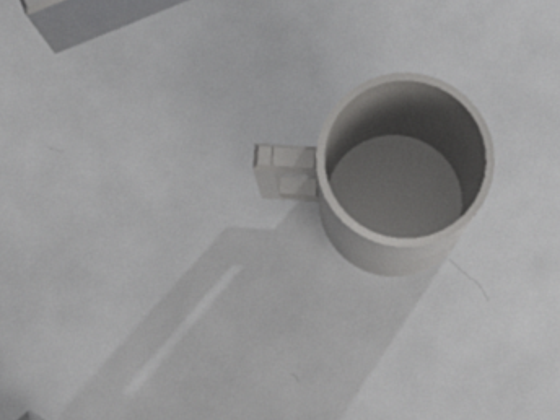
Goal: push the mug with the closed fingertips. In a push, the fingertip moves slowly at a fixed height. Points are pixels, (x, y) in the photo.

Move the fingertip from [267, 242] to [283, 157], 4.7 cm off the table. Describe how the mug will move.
It slides, and turns clockwise by about 35° (seen from above).
